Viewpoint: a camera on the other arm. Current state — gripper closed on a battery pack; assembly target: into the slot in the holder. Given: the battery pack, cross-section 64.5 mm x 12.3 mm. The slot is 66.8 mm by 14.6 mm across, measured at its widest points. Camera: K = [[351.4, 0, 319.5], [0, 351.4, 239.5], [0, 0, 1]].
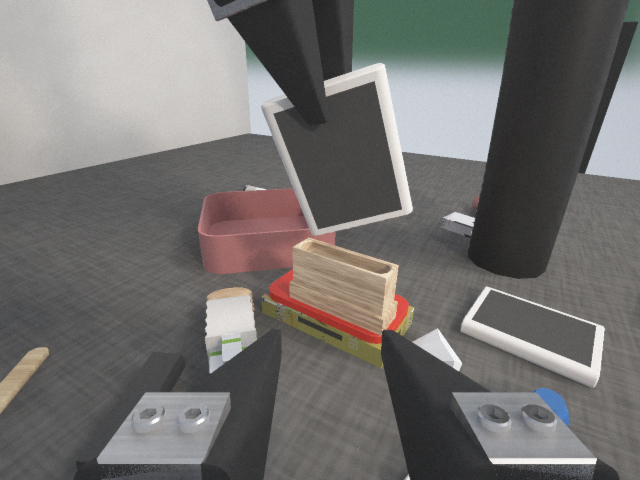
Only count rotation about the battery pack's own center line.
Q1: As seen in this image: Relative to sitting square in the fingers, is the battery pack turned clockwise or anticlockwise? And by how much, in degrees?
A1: 29 deg anticlockwise
